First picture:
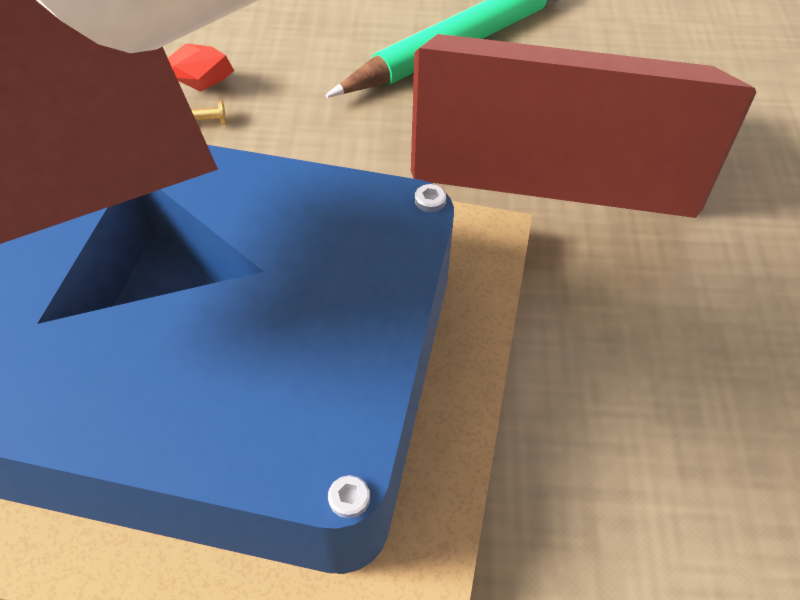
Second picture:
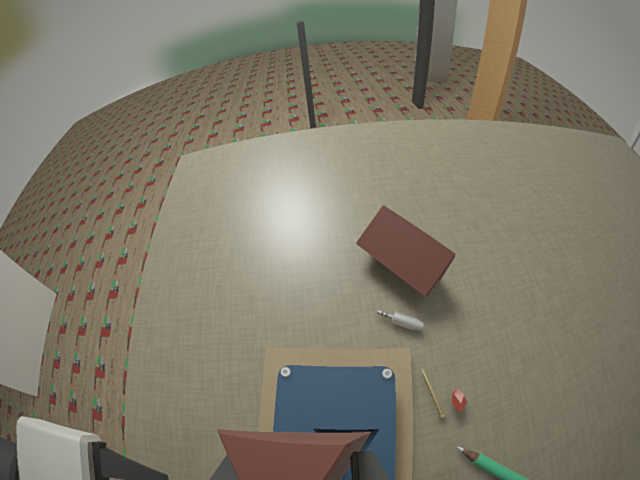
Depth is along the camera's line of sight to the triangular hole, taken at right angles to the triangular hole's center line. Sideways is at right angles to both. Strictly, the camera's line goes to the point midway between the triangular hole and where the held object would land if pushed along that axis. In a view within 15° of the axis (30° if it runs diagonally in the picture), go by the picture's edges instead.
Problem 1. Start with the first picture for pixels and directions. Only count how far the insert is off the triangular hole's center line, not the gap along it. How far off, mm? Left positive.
5 mm
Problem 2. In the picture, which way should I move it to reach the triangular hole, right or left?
right
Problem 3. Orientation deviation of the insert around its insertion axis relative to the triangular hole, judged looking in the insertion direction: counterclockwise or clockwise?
counterclockwise
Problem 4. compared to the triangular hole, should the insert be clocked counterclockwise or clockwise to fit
clockwise
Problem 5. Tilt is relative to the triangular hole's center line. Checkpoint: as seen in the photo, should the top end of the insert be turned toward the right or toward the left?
right
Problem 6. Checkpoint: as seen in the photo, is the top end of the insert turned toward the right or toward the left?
left
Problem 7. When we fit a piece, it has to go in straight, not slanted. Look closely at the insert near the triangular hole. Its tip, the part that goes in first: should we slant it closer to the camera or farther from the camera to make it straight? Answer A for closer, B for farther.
A
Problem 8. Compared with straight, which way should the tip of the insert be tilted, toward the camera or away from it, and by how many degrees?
Toward the camera, 5°
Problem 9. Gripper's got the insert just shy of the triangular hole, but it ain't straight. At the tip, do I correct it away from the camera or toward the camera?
Toward
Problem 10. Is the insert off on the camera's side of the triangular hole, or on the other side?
the camera's side
